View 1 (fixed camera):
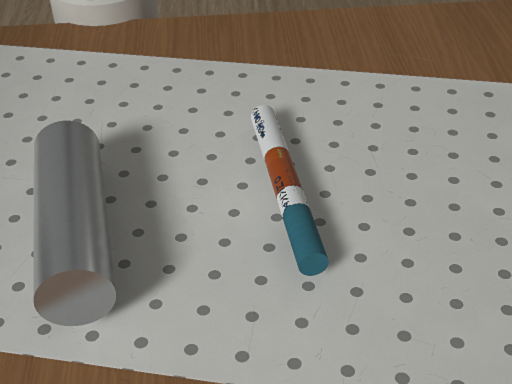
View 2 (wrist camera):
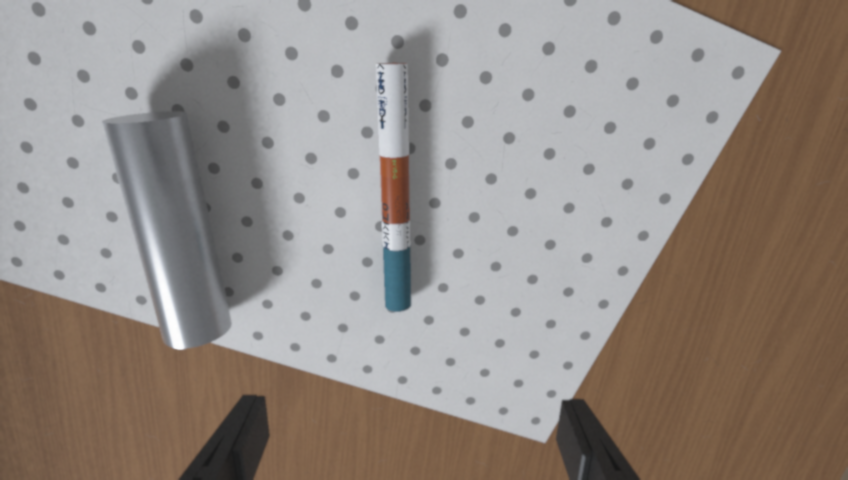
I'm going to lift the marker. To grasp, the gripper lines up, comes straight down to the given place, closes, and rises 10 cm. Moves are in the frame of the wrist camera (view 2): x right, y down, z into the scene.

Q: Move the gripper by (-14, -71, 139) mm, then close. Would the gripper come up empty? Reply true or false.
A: true

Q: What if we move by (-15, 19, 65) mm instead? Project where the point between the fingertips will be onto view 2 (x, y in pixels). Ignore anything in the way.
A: (380, 408)

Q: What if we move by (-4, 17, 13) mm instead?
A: (399, 459)
